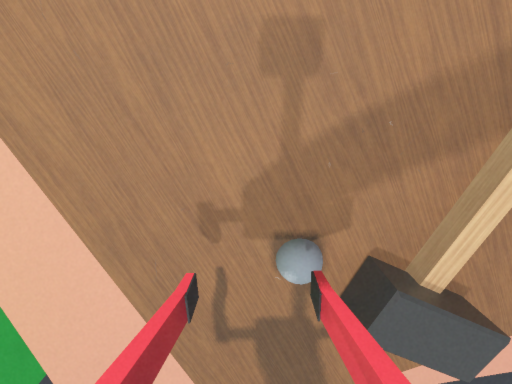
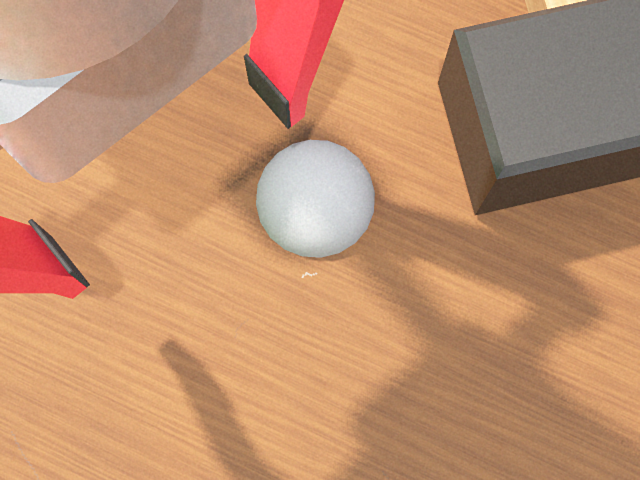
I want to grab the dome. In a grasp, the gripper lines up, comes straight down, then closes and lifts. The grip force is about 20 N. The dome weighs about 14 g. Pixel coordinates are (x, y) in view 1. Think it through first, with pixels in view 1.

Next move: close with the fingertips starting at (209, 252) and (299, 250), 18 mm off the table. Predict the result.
Way in: a finger hits the dome at (302, 261).
Answer: A finger hits the dome on the way in.
